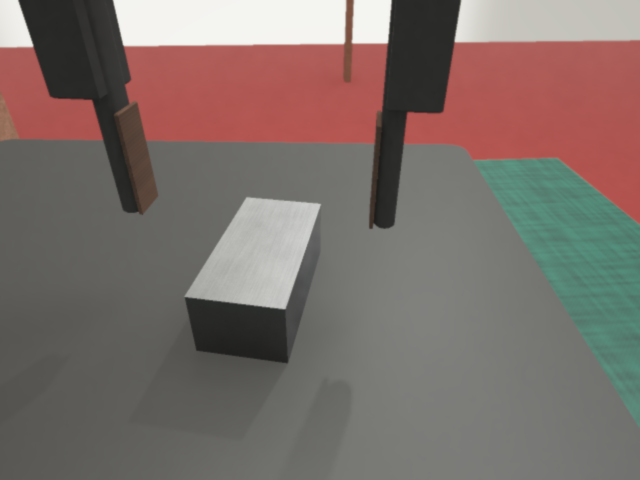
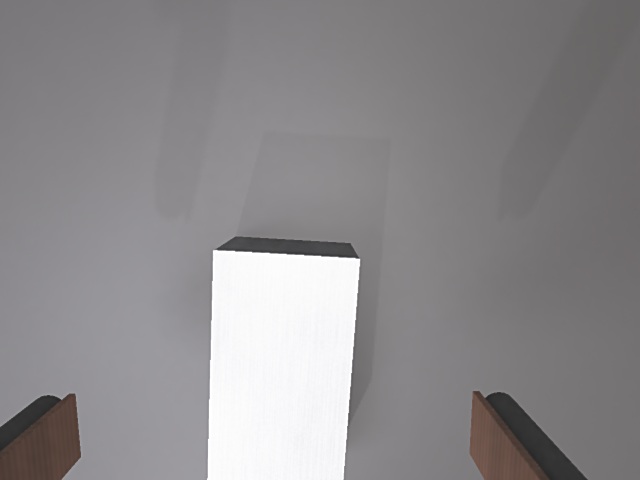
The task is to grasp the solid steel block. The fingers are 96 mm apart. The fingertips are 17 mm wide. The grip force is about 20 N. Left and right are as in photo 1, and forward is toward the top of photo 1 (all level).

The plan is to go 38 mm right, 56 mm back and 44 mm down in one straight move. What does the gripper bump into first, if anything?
The solid steel block
